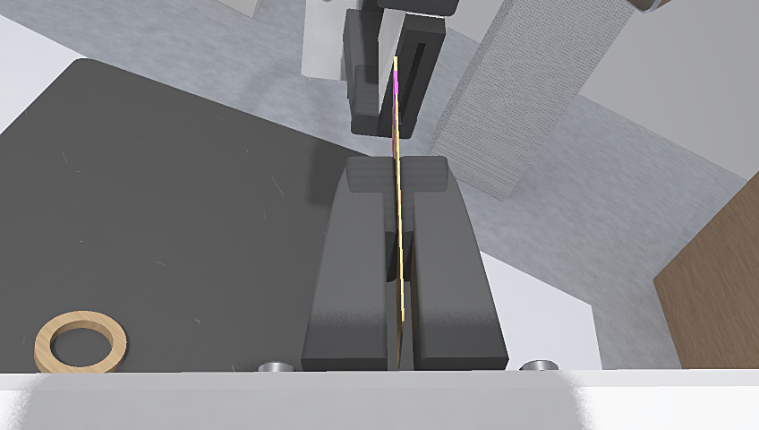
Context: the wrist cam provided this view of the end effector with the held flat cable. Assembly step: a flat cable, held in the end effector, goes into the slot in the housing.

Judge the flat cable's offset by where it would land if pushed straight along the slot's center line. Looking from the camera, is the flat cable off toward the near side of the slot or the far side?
Near side
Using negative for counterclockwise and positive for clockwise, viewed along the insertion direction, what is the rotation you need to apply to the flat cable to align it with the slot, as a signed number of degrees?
+10°
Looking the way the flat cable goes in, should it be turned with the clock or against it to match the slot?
With it
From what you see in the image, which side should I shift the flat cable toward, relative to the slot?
The right
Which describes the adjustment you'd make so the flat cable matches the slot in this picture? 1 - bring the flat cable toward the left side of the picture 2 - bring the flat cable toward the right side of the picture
2
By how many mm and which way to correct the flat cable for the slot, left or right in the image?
3.6 mm right
